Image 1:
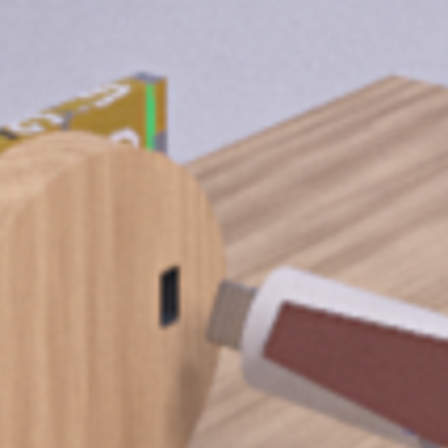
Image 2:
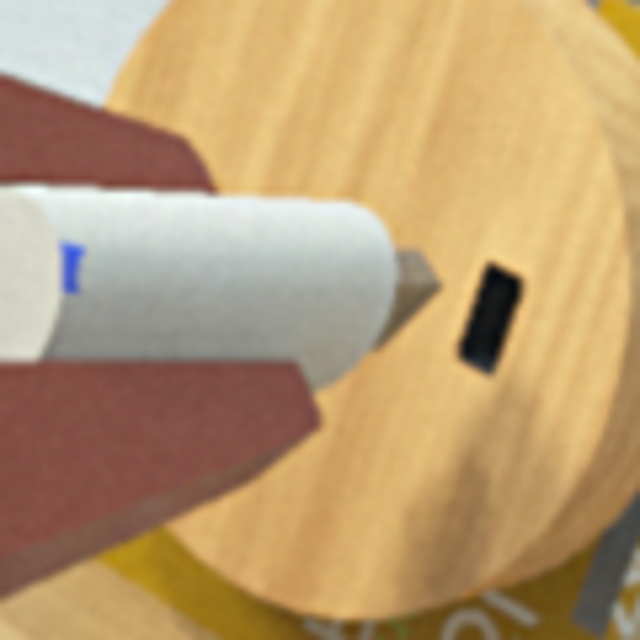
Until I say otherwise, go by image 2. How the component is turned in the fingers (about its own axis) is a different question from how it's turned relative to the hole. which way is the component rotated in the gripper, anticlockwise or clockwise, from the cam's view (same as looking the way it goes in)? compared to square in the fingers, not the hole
anticlockwise

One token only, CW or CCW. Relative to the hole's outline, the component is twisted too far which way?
CW

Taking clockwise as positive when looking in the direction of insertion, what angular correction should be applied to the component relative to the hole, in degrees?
-28°

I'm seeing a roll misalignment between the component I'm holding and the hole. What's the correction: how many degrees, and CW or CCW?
28° CCW

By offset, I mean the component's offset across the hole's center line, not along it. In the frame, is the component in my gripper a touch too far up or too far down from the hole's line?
up
